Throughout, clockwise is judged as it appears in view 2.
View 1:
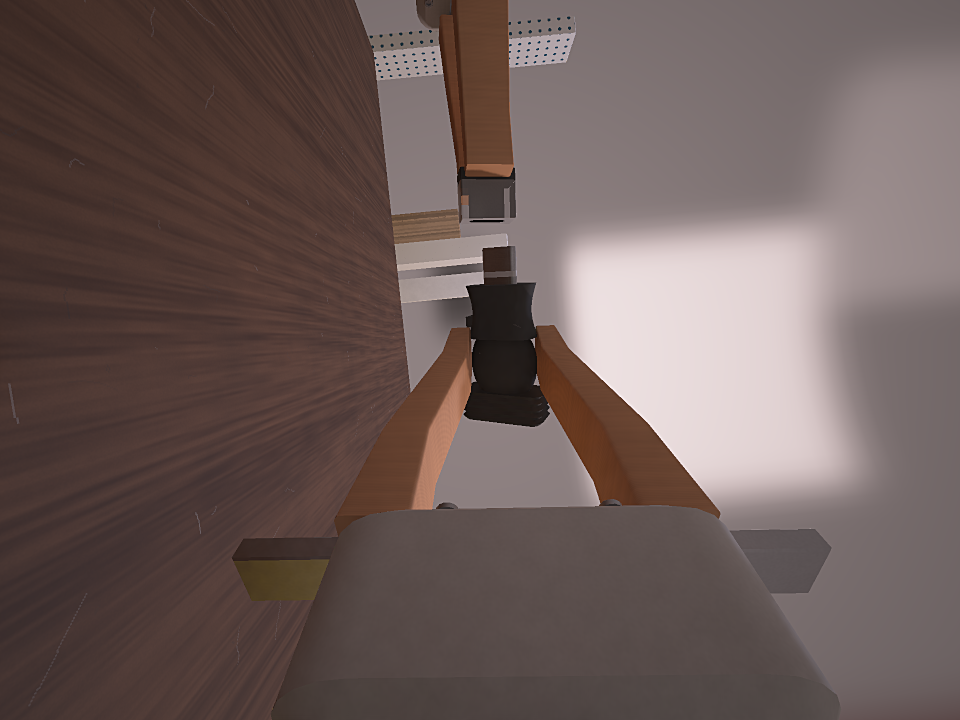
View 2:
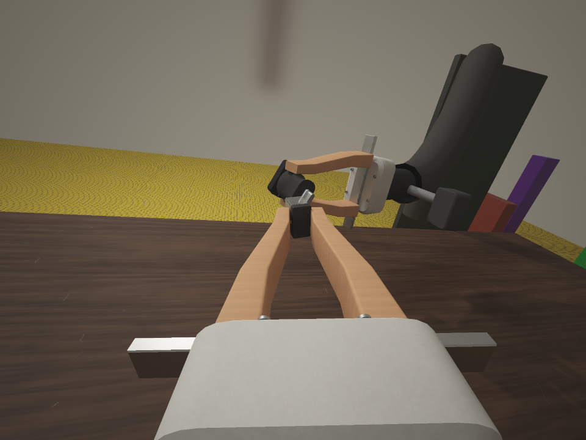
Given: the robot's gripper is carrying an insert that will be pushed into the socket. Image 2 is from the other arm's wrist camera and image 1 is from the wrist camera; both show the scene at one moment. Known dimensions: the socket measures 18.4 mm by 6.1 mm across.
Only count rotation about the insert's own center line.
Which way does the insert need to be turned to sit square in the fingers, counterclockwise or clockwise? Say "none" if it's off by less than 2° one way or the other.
counterclockwise
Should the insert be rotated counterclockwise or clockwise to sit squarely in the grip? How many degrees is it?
counterclockwise, 24°
